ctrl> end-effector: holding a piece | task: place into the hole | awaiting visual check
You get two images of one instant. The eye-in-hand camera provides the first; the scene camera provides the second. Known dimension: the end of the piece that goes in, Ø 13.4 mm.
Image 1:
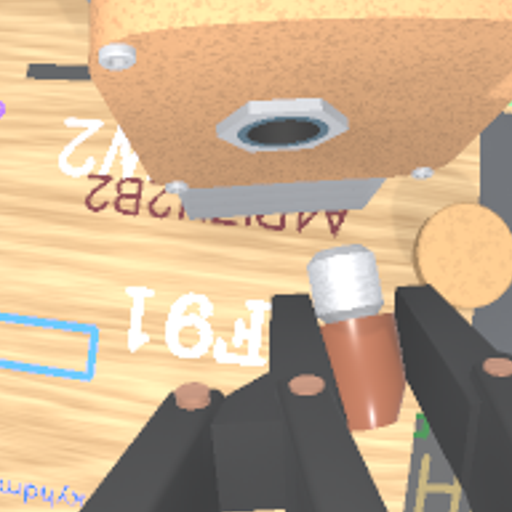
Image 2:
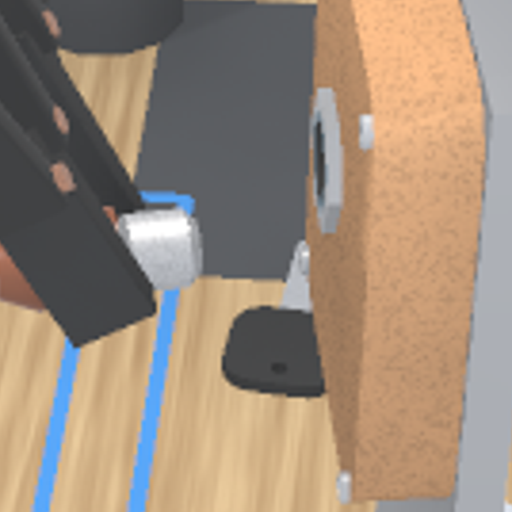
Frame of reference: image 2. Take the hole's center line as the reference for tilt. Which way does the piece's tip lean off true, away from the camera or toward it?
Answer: Away
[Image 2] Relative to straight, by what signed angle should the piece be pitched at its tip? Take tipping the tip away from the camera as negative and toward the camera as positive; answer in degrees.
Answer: +5.3°
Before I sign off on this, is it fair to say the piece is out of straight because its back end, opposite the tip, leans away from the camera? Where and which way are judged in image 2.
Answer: No
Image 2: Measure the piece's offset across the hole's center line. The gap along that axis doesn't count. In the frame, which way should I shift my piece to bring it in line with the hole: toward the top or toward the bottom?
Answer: top
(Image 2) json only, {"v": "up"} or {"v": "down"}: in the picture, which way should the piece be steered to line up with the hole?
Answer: {"v": "up"}
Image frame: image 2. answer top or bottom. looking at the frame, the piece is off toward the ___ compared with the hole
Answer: bottom
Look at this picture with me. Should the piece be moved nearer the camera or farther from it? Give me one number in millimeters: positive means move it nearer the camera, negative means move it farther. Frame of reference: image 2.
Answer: -1.9 mm
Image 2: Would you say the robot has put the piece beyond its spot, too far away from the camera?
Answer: No
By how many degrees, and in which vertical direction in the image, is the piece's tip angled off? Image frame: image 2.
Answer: 2.9° up
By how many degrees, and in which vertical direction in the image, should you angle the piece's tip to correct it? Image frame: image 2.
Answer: 2.9° down
